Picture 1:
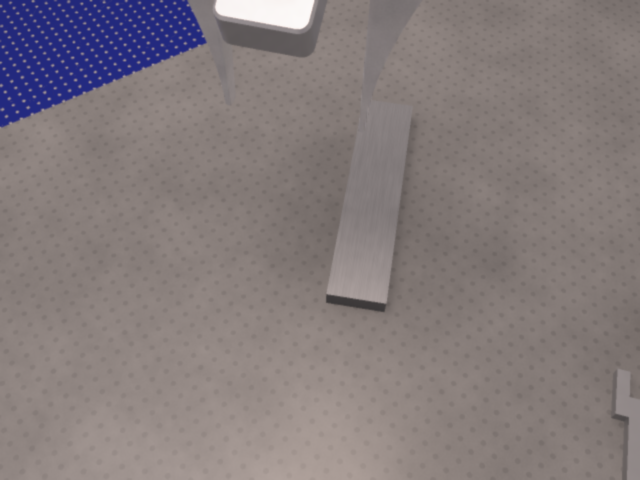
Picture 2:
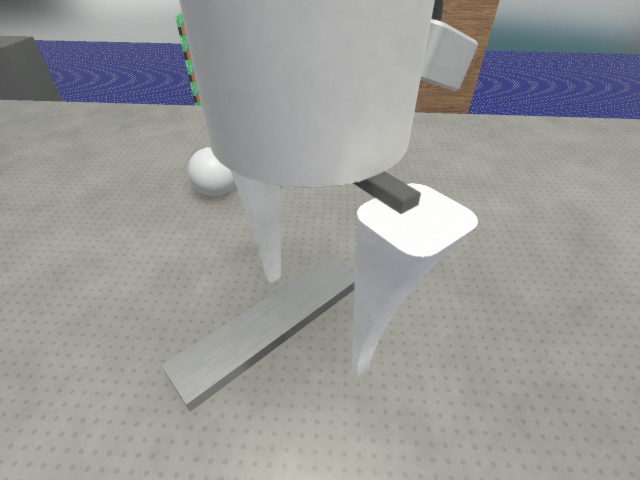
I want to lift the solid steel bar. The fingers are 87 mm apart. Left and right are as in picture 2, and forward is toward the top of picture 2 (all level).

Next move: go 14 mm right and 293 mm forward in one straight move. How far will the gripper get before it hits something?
All the way
